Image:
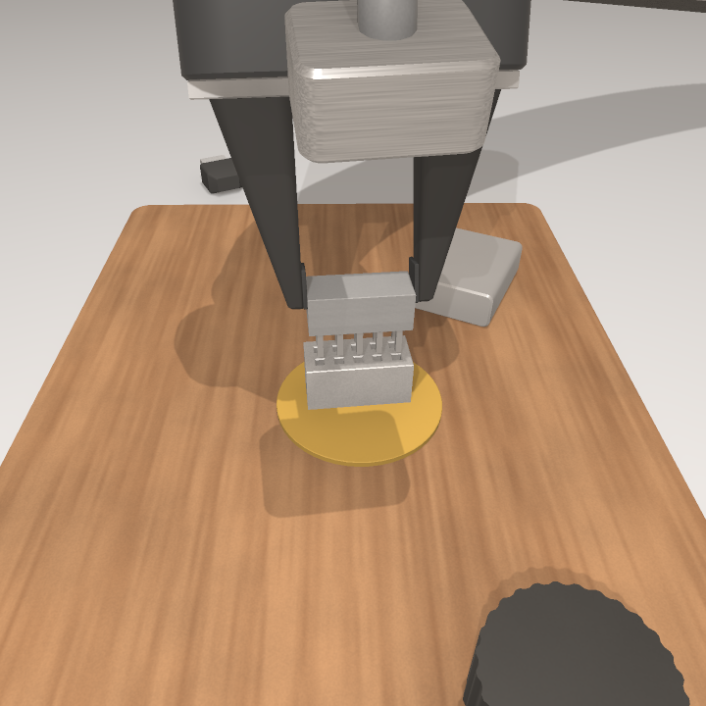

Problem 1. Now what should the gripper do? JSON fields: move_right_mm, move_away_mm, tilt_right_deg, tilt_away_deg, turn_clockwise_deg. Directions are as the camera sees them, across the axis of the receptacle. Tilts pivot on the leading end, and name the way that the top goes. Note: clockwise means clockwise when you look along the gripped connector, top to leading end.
{"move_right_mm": -0.2, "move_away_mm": -0.1, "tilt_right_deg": 0, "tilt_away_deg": 0, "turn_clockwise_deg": 0}

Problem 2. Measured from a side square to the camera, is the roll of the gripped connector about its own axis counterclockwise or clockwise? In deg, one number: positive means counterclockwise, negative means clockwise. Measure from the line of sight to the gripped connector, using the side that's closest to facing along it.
8
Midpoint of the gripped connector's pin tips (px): [358, 346]
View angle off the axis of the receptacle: 50°
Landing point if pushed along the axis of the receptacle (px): [357, 352]
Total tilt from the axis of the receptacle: 0°
